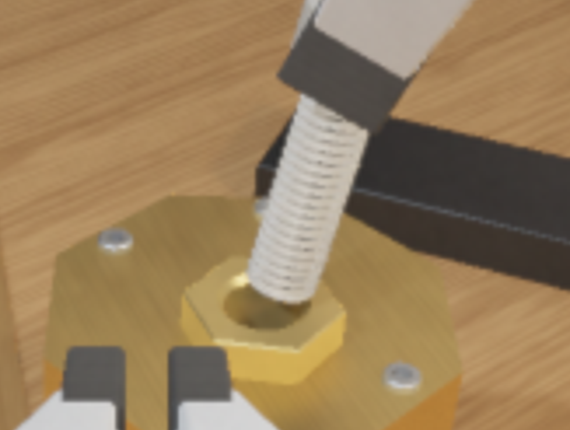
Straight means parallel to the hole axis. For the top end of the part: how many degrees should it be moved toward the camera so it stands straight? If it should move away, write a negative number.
+5°
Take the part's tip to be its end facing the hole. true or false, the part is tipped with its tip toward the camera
true
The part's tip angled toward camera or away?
toward
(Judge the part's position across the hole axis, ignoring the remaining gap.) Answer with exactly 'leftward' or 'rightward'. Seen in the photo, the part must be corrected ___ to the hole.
leftward
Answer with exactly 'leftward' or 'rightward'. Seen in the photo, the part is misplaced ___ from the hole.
rightward
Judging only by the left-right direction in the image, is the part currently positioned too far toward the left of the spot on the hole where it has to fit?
No
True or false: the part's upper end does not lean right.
false
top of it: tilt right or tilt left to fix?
left
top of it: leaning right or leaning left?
right
